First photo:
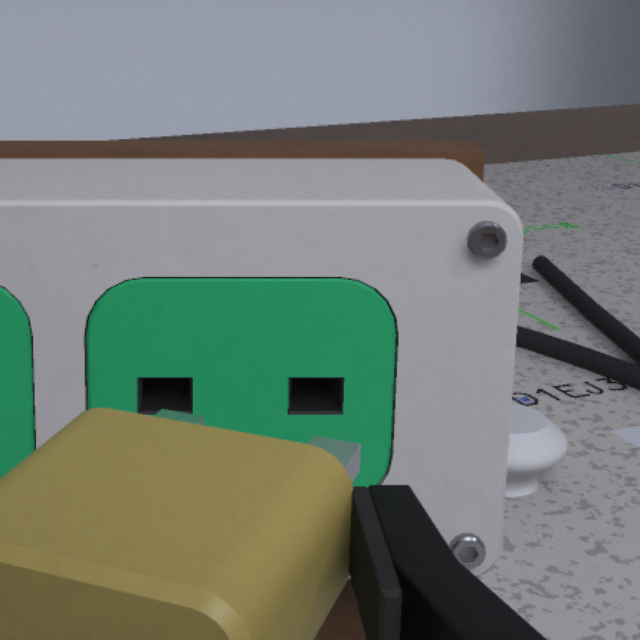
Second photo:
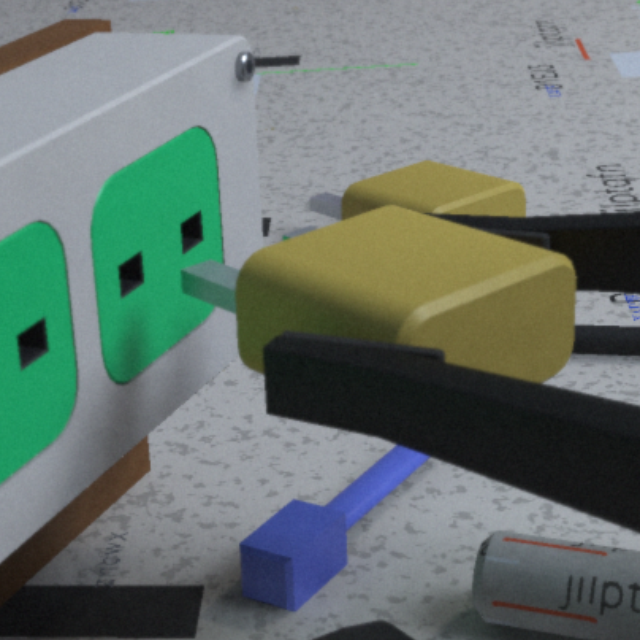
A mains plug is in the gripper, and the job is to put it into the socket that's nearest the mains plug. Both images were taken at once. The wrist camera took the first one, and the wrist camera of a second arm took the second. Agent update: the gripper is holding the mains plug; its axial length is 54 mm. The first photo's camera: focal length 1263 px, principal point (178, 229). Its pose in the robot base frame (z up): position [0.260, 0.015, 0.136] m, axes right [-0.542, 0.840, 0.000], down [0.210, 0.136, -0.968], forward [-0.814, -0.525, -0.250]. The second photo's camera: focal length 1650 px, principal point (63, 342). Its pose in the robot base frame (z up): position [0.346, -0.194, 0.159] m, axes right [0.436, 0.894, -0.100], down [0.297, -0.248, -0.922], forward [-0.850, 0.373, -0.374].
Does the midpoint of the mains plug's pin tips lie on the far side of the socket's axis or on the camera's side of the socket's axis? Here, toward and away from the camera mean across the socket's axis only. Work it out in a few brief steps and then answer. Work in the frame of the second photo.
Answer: The second photo: leading end at (245, 257), socket at (162, 252)
The first photo: leading end at (259, 437), socket at (240, 395)
Let g be the gap along the axis, d the offset away from the second photo's camera, and s the offset downward in the second photo
s ≈ -0.6 mm
In the second photo it looks 13.8 mm out along the axis: 0.89 g + 0.47 d = 13.8
In the first photo it looks 1.8 mm across the axis (right is positive): 0.87 d - 0.49 s = 1.8
Solving: g = 14.6 mm, d = 1.7 mm
Answer: far side
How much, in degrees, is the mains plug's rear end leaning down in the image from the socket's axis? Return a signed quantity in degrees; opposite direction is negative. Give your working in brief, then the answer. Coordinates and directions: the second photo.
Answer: Leading end at (245, 257)
50 mm back along its center line: (475, 340)
If it were straight, that would be at (545, 287)
The difference has a component of 58.5 px down in the image
At about 6.81 px/mm, that's 58.5 / 6.81 = 8.6 mm
Its rear end leans asin(8.6 / 50) = 10° that way, so its leading end points up in the image
Answer: 10
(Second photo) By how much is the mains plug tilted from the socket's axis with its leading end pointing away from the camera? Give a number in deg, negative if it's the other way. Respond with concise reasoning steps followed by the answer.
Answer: If it were straight, the mains plug would be seen about 65° from end-on
It's seen about 44° from end-on
Its rear end leans 65 - 44 = 21° towards the camera, so its leading end points away from the camera
Answer: 21
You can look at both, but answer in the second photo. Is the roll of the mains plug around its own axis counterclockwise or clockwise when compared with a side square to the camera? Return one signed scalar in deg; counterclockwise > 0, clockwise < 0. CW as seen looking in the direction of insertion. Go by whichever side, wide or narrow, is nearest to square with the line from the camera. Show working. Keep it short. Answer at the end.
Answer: Across its leading end, its midline runs from (245, 246) to (246, 268)
Square to the camera, that would run from (249, 246) to (241, 268)
So it's rolled about 30° counterclockwise
Answer: 30
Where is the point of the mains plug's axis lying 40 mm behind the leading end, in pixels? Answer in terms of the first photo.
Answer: (129, 586)
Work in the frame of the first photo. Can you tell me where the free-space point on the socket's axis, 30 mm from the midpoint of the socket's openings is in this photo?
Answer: (252, 487)
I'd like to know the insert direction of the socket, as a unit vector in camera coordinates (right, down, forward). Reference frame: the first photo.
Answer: [0.00, -0.25, 0.97]
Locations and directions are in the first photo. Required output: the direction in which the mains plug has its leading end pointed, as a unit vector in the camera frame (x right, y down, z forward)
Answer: [0.40, -0.25, 0.88]
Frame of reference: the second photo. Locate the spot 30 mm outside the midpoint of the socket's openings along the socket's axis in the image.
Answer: (326, 269)
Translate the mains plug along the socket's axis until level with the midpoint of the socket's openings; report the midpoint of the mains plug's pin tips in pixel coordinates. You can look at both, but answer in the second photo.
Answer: (167, 249)
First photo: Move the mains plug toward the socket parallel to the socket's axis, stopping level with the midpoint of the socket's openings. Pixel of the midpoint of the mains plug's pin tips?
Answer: (253, 396)
